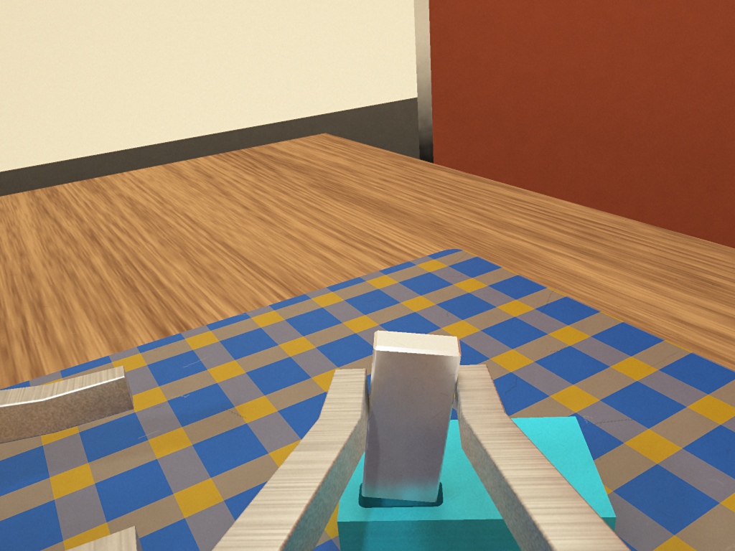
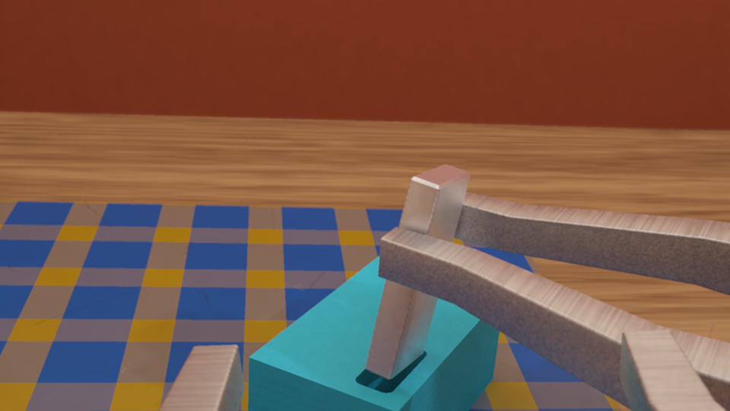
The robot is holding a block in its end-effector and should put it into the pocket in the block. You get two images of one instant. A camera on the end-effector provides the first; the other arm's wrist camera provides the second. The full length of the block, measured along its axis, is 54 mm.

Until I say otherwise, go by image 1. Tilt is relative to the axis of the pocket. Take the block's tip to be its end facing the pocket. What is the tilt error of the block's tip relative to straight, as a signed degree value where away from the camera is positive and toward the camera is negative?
+6°
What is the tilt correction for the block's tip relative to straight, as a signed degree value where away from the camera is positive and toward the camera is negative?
-6°
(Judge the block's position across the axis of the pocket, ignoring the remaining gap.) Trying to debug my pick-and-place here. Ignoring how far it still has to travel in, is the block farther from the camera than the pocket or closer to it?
Closer
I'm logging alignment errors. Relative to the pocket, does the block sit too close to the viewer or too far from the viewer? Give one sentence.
It sits too close to the viewer.
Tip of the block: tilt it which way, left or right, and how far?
8° to the right
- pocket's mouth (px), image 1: [400, 493]
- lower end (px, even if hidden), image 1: [399, 490]
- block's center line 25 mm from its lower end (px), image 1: [406, 427]
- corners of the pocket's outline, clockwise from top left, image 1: [360, 481], [441, 479], [443, 506], [357, 508]
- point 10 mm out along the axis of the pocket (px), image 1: [398, 466]
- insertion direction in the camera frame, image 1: [0.07, 0.91, 0.41]
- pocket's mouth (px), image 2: [392, 366]
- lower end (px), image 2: [394, 362]
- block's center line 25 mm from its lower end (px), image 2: [415, 278]
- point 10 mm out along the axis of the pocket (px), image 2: [395, 334]
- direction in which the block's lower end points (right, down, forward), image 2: [-0.21, 0.93, 0.31]
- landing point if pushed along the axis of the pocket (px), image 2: [393, 367]
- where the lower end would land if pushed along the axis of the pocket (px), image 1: [399, 495]
